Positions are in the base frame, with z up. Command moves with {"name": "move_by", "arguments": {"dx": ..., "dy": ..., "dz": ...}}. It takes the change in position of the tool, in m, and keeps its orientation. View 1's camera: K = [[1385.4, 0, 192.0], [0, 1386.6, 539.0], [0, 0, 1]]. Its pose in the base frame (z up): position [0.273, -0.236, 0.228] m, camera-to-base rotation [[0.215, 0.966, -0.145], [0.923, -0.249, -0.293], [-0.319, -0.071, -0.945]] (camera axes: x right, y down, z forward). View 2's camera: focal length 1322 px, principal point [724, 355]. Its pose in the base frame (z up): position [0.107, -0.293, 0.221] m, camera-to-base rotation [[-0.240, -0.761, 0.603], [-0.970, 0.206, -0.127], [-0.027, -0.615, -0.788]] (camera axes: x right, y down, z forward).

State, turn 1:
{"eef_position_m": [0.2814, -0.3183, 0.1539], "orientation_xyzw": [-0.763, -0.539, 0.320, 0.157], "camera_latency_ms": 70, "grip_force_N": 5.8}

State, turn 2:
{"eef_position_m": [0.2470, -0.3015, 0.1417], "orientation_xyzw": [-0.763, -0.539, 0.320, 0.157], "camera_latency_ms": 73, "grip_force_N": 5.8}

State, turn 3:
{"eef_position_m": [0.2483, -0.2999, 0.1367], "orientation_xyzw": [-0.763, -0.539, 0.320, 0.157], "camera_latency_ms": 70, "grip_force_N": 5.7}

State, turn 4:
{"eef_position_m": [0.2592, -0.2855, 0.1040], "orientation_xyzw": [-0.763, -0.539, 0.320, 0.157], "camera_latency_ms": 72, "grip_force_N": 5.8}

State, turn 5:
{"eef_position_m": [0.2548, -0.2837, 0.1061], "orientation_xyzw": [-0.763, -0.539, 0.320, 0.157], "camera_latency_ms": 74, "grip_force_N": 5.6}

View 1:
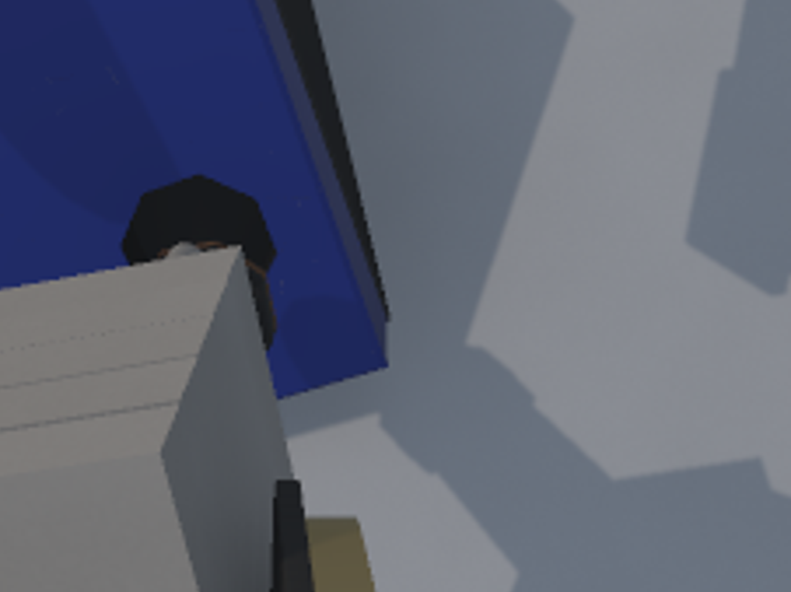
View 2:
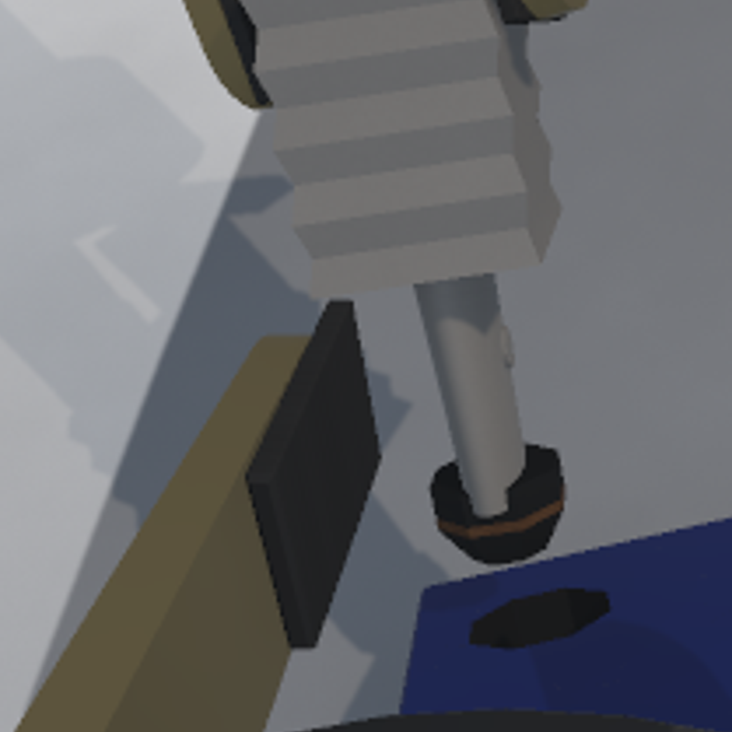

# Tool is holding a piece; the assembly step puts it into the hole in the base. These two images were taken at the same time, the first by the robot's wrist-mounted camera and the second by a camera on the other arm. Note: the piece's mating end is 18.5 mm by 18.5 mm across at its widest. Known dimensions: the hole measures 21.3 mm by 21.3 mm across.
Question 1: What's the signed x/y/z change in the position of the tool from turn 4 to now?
[-0.0044, 0.0018, 0.0021]

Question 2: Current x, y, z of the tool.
[0.2548, -0.2837, 0.1061]
